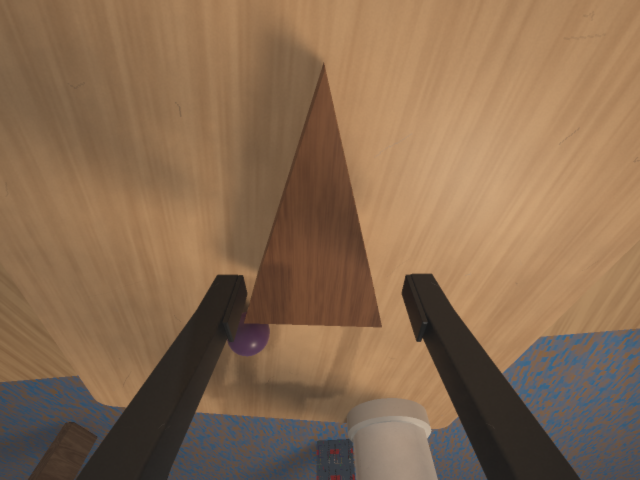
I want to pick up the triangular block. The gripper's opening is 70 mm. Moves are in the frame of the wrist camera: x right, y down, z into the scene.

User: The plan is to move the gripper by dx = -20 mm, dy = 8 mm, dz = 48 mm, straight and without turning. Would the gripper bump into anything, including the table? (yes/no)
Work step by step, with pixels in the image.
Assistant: Path of the gripper's tip: [324, 283] to [290, 284]
Height above the table: 50 mm to 16 mm
After 22 mm, a finger hits the triangular block at [375, 299].
Answer: yes
